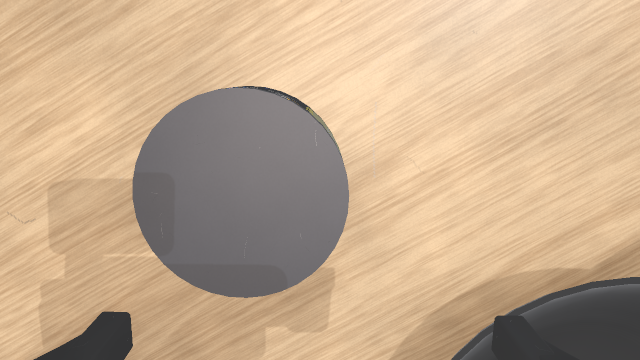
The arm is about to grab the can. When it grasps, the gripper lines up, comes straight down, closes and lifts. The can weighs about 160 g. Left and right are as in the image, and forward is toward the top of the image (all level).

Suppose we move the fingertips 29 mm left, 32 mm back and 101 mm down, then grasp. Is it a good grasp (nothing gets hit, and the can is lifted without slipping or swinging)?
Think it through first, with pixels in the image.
Open fingertips: [158, 277] and [345, 279]
Their height above the table: 12 mm
Way in: clear.
The fingers overlap it by 23 mm from their tips.
They only catch its edge, so the first finger pushes it aside.
Answer: No

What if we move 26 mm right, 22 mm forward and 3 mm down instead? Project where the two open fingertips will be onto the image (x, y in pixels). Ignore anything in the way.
[240, 236] and [604, 240]

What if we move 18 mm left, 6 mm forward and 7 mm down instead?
[69, 291] and [412, 294]
